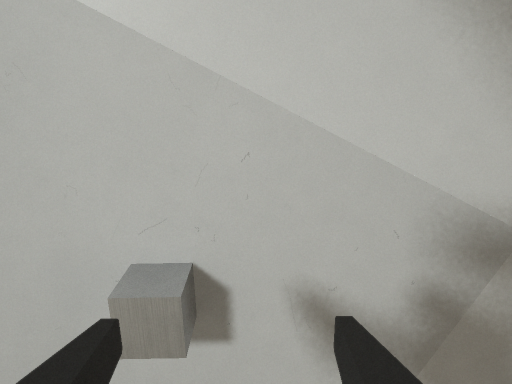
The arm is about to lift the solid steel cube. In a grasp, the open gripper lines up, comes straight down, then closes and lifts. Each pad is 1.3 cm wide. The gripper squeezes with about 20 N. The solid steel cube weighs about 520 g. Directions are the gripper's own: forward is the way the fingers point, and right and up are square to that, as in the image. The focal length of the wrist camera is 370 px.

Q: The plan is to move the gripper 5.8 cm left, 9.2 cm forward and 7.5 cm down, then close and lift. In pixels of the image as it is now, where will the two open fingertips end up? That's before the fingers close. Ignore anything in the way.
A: (92, 341) and (204, 340)

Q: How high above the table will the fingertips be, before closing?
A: 2.7 cm

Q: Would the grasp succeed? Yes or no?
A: Yes

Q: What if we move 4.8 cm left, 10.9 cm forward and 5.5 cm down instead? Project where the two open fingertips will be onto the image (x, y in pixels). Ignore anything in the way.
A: (115, 296) and (221, 295)

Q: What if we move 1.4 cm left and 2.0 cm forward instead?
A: (101, 298) and (284, 296)

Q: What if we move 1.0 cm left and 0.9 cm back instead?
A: (76, 353) and (306, 350)
